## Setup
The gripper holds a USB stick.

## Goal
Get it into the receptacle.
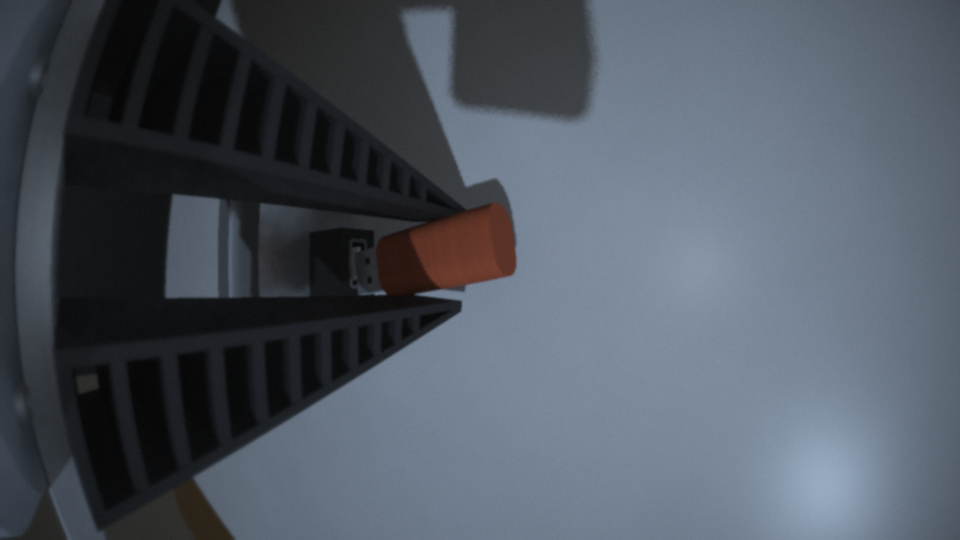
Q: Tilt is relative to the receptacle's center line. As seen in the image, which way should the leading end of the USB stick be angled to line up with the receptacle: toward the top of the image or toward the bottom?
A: top
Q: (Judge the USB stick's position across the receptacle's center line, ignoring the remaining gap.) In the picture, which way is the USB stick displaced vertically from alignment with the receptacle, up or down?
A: Down
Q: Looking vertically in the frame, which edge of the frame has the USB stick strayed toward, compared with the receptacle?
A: The bottom edge
